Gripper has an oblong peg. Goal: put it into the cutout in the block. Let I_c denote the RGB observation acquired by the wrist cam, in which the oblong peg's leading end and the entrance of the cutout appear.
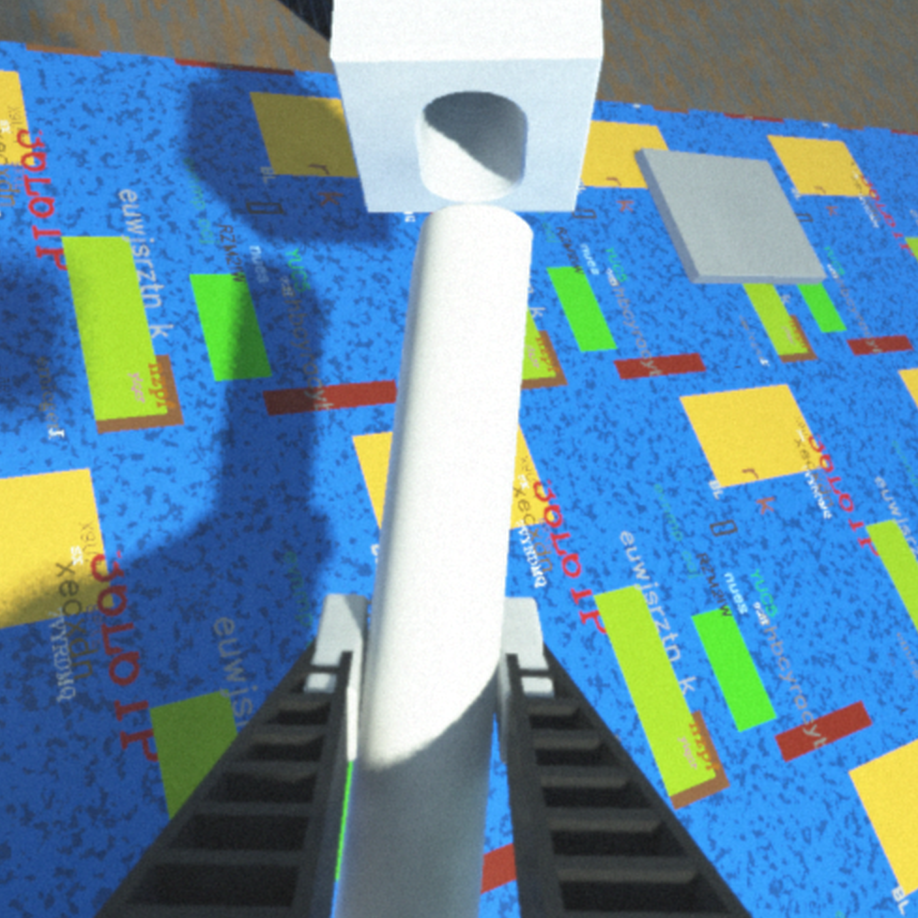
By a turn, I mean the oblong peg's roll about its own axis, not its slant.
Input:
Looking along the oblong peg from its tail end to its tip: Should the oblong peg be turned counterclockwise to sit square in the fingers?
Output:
Yes
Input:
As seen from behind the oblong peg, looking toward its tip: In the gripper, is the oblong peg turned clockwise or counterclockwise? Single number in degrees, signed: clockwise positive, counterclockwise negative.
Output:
5.8
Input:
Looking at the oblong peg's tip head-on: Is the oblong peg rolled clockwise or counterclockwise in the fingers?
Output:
Counterclockwise
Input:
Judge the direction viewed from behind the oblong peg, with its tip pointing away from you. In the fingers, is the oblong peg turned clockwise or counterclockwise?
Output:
Clockwise
